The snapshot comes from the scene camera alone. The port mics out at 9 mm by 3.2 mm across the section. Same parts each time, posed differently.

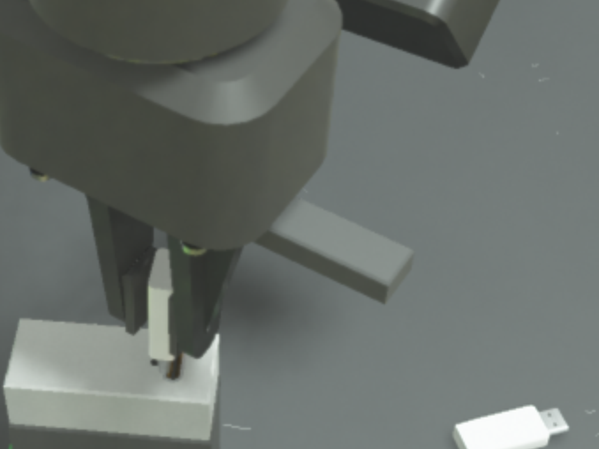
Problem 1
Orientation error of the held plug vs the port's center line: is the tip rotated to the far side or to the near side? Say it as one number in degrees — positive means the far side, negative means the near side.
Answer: 2
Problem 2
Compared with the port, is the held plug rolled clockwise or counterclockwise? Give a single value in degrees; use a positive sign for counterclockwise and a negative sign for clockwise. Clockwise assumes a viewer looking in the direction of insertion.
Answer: -3
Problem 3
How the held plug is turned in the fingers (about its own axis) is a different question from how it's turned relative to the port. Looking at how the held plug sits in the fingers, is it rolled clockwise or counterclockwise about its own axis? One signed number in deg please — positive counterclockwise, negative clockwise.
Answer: 23
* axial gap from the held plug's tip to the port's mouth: 0.03 cm

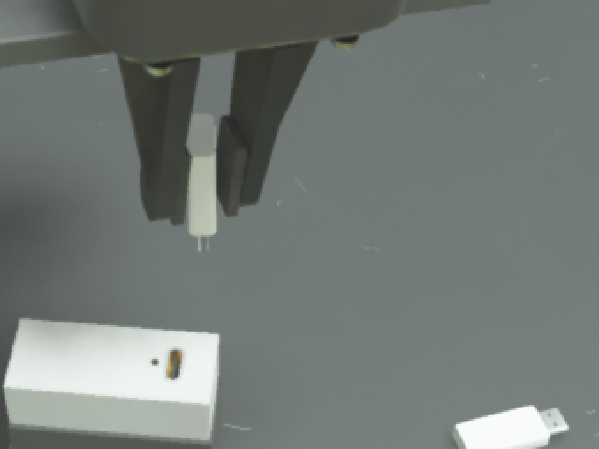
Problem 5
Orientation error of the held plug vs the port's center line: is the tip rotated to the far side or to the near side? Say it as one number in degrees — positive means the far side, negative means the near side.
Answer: 5
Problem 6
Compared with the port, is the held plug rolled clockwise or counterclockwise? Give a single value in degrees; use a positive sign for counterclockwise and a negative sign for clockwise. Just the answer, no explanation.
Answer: 6
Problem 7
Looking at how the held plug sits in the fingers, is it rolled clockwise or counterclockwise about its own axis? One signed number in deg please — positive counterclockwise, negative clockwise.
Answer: -18
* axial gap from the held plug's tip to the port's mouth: 2.97 cm

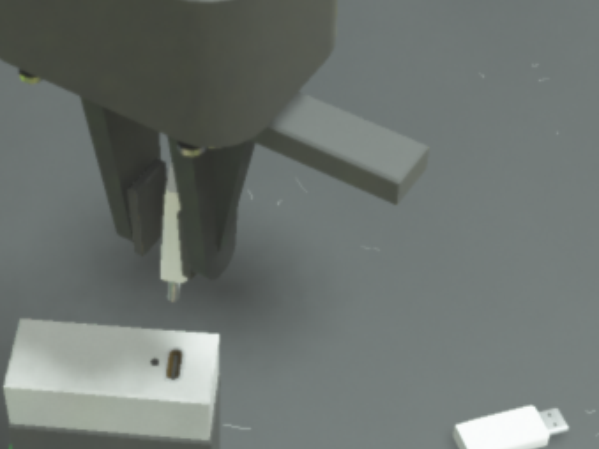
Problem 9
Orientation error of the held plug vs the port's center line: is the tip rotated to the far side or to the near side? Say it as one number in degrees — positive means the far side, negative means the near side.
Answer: -4
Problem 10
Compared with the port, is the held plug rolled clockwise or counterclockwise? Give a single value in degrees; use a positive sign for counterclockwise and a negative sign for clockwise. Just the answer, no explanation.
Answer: 0
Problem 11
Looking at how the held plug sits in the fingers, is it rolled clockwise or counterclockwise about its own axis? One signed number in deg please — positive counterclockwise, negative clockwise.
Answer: 28
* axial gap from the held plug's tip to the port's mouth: 2.30 cm

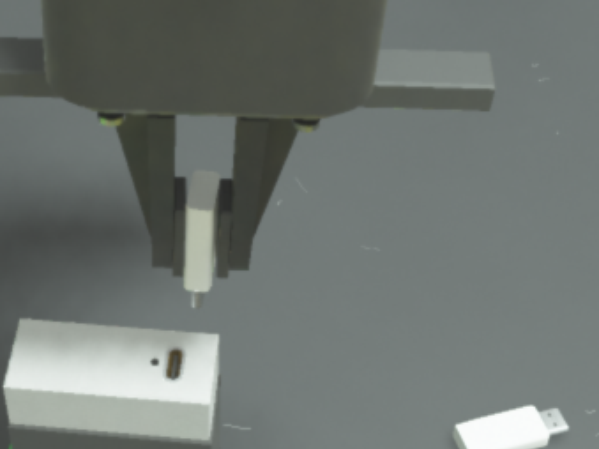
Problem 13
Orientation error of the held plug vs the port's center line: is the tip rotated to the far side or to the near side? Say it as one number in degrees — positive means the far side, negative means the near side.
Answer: 0
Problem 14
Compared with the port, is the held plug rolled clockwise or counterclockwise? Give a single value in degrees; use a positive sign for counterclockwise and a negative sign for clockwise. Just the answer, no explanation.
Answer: -2
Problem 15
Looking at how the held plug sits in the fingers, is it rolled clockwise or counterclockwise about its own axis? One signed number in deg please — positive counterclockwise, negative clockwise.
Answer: -7
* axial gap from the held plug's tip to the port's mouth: 1.89 cm

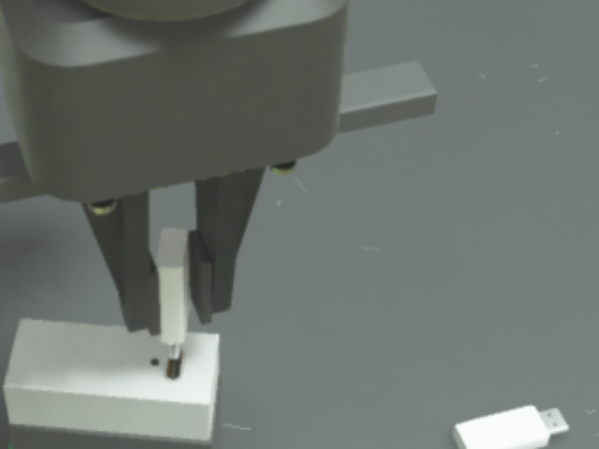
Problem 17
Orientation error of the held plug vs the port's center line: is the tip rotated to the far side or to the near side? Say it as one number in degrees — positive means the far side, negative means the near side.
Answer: 0
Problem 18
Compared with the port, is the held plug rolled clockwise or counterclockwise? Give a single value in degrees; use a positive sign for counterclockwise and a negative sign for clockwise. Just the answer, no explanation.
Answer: 0
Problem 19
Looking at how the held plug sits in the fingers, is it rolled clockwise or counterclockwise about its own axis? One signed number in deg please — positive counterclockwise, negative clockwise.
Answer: -23
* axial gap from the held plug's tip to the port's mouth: 0.65 cm
